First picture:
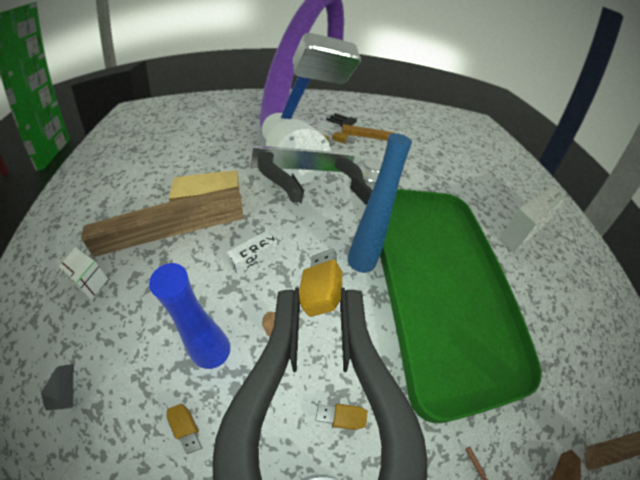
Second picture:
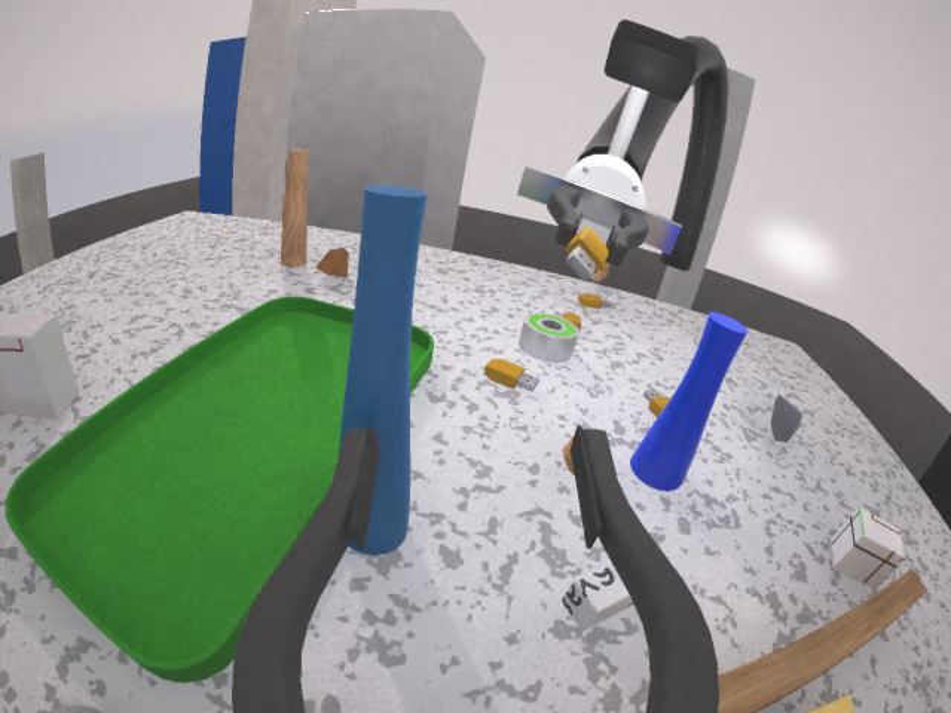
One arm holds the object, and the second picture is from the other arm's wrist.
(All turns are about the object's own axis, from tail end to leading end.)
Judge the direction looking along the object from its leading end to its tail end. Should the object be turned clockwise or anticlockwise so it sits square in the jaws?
anticlockwise
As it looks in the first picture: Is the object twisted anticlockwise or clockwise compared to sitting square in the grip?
anticlockwise
